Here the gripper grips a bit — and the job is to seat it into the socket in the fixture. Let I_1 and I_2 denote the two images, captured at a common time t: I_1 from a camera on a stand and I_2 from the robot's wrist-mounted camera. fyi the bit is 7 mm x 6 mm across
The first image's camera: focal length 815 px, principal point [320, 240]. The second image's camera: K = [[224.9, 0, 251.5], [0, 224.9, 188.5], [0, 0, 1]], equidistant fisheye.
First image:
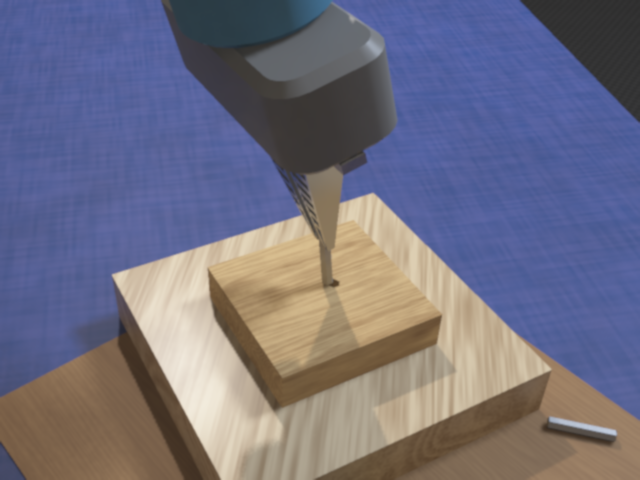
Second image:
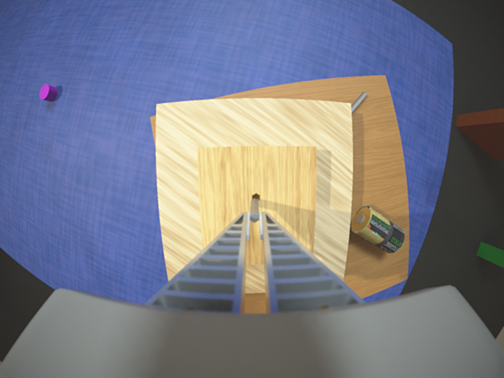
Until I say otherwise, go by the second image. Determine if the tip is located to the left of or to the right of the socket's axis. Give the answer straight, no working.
Left

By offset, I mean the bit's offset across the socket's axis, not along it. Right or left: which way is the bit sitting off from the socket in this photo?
left

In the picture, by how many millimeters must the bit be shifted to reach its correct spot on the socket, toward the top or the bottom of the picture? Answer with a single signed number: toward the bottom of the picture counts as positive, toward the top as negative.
-3.4 mm

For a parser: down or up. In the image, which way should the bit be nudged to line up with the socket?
up

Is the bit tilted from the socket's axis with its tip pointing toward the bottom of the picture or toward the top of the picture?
Up

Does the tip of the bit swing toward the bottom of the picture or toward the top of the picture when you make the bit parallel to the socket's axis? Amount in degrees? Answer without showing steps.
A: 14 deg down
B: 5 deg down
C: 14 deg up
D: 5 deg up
B

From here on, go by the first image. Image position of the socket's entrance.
[333, 283]

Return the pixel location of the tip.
[327, 281]

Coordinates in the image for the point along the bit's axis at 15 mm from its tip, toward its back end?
[326, 261]

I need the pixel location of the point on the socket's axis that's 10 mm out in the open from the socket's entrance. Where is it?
[334, 269]

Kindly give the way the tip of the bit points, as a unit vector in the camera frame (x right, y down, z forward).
[0.06, 0.77, 0.63]

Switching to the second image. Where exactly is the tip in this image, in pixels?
[254, 202]

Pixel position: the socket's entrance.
[256, 197]

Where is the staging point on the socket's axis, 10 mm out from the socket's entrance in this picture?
[256, 199]

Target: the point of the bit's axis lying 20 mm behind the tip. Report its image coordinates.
[254, 209]

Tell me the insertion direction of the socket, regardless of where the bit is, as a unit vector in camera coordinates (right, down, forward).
[-0.03, -0.12, 0.99]

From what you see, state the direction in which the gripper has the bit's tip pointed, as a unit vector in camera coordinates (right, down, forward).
[0.01, -0.20, 0.98]

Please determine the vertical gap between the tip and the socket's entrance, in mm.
1.7 mm

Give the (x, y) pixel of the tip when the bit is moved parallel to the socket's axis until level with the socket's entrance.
[254, 201]

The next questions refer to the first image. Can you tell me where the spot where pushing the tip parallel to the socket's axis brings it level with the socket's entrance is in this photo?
[327, 283]

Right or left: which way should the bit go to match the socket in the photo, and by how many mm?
Right, 3.5 mm

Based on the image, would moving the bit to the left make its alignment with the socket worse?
Yes
